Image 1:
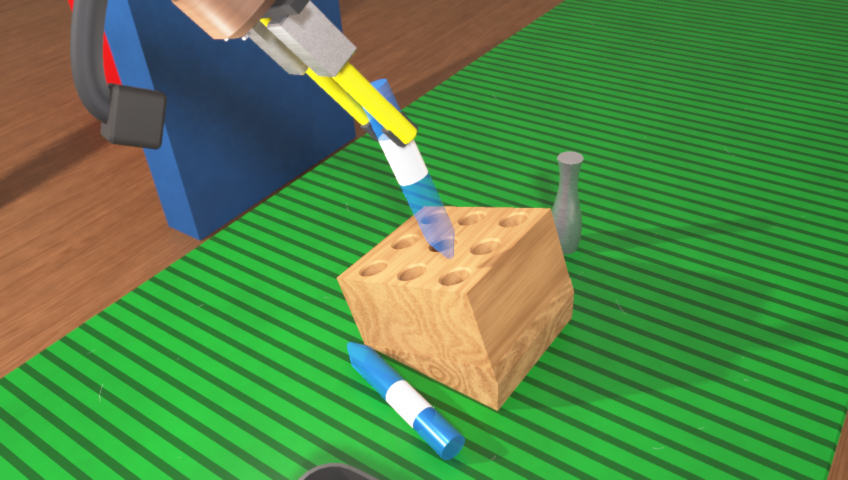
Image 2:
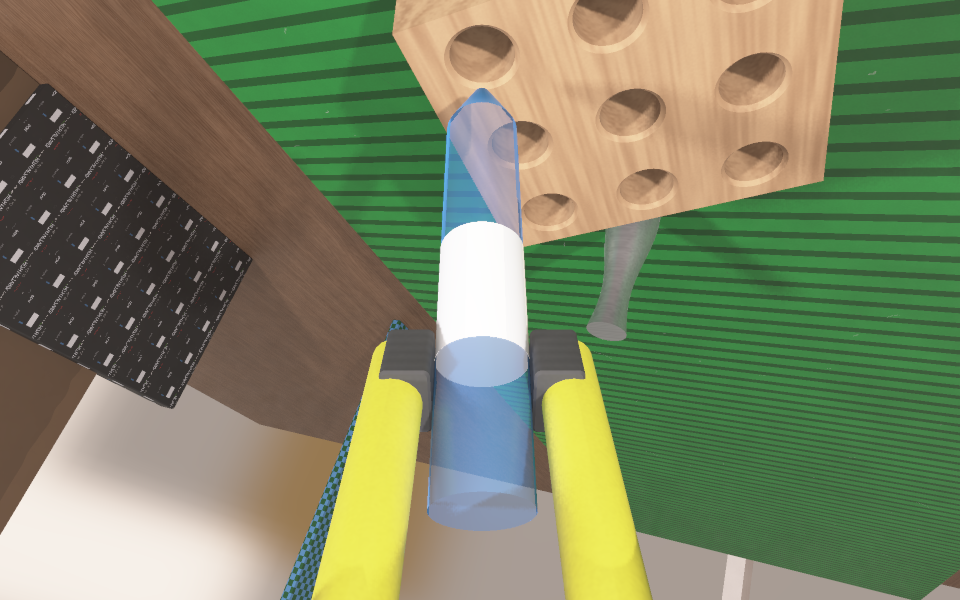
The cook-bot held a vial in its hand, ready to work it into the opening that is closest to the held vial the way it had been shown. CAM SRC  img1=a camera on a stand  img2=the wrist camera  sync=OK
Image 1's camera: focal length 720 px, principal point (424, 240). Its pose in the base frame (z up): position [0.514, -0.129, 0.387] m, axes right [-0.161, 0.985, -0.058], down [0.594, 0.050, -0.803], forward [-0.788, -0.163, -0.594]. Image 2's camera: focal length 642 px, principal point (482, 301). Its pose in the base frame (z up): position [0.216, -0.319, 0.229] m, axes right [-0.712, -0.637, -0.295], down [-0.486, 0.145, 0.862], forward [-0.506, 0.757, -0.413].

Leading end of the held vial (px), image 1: (450, 256)
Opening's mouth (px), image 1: (454, 276)
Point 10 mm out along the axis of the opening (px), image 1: (450, 263)
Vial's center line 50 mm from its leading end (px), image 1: (420, 191)
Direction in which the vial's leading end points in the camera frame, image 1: [0.39, 0.81, 0.44]
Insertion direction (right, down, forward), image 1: [0.31, 0.86, 0.41]
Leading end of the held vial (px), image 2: (481, 94)
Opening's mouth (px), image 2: (482, 58)
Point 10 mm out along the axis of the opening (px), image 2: (482, 81)
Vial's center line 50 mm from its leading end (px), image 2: (482, 218)
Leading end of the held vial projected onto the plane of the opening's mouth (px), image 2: (481, 63)
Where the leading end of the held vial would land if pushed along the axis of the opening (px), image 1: (456, 275)

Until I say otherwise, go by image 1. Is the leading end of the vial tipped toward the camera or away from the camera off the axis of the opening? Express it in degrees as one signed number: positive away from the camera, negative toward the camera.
2.3

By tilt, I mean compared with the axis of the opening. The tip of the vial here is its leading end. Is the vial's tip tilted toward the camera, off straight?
No.

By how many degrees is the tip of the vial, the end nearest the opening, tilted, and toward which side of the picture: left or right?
5.2° to the right

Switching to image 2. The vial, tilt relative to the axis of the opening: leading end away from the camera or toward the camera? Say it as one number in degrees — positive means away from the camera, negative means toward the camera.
5.7

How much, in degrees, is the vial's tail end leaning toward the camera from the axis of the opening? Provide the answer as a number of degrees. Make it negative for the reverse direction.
5.7

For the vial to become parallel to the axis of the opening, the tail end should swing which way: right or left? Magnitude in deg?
Left, 0.1°
